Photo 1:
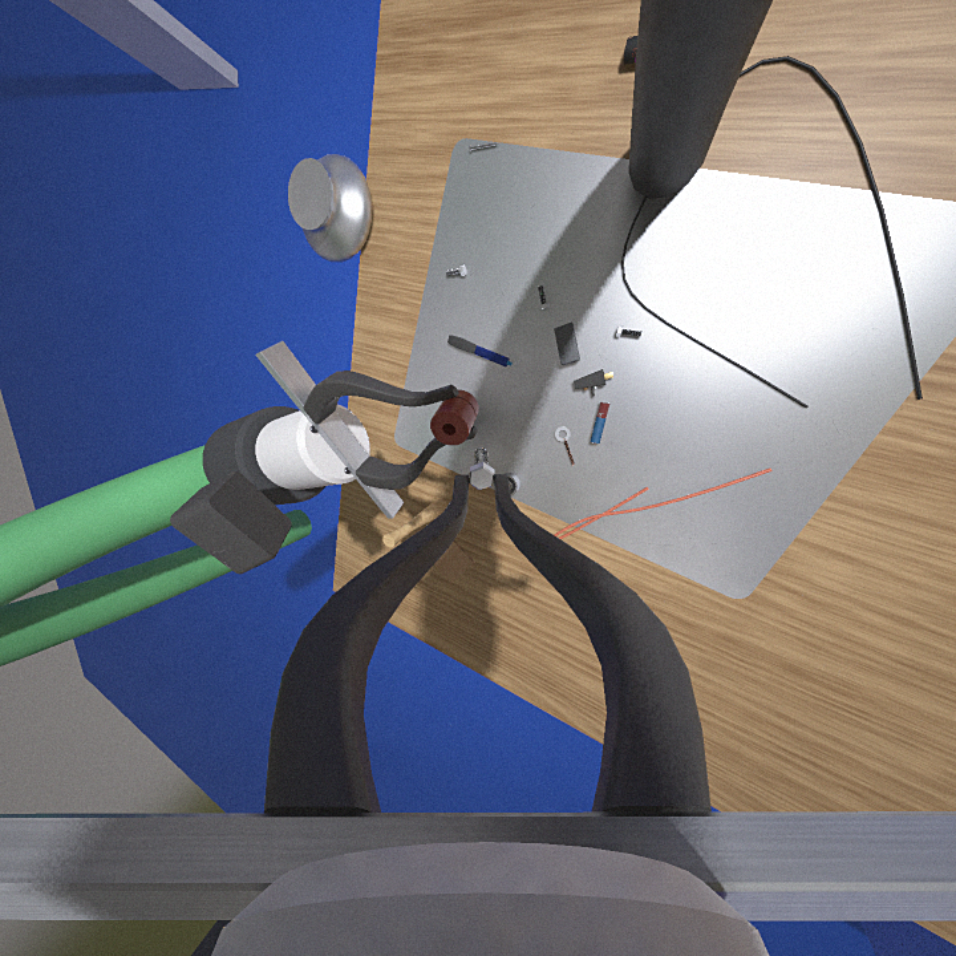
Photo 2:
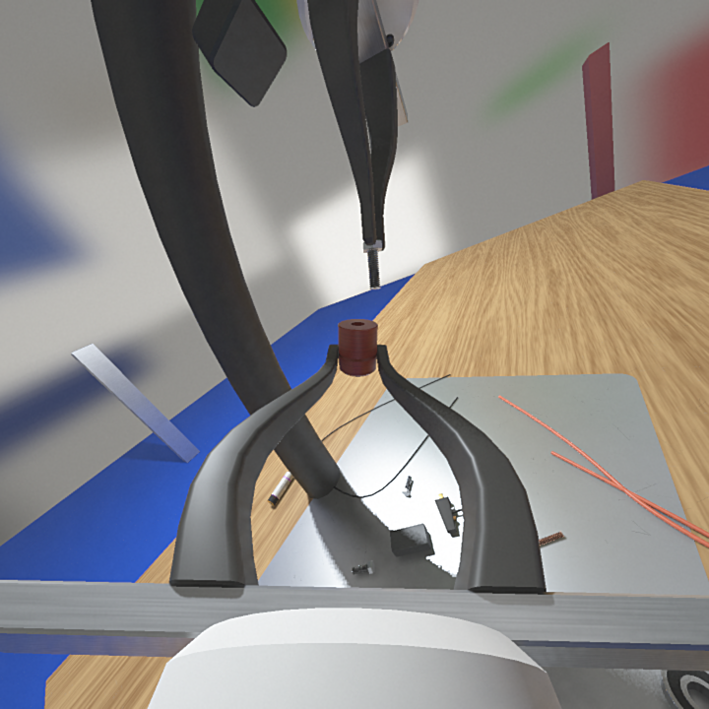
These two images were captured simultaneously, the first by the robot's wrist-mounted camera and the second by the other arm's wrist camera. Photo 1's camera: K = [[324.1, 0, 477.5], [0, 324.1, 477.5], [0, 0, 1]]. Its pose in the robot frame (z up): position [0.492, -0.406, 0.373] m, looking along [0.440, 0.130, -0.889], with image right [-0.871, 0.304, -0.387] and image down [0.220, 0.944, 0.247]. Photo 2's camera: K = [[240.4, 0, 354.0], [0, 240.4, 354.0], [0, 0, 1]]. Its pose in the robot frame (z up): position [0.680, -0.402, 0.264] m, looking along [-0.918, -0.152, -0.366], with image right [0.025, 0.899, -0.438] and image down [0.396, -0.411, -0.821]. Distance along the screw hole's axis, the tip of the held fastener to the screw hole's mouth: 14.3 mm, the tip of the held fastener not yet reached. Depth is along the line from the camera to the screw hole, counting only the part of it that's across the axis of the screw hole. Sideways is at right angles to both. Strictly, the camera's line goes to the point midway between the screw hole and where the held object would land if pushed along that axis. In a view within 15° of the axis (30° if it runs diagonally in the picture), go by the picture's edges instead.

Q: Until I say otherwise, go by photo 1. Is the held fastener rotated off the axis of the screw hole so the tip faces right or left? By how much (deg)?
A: left, 7°
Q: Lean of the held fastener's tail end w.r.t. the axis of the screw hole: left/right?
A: right
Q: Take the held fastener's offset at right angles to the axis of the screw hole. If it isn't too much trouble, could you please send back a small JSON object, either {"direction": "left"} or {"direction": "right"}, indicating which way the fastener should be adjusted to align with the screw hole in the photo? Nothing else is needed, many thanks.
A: {"direction": "left"}
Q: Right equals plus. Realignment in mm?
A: -18 mm
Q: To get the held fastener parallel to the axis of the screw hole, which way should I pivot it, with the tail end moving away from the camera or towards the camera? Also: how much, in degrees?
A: away, 15°
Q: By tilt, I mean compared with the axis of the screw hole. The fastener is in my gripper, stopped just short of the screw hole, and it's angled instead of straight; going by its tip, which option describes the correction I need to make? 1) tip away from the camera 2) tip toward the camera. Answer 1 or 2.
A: 2
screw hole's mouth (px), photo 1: [449, 429]
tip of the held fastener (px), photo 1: [481, 453]
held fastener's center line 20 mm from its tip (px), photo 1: [481, 475]
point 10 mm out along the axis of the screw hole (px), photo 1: [442, 440]
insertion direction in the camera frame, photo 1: [0.21, -0.64, 0.74]
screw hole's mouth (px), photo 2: [357, 323]
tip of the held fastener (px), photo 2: [375, 288]
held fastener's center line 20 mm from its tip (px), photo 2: [372, 248]
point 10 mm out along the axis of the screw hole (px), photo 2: [358, 303]
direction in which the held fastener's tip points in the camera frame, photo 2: [0.08, 0.99, 0.13]
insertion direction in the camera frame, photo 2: [0.00, 0.92, 0.40]
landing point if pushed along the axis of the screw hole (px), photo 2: [374, 315]
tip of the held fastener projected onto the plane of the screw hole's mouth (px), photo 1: [487, 435]
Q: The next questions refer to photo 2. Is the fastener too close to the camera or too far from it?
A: Too far
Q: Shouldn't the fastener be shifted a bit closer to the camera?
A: Yes
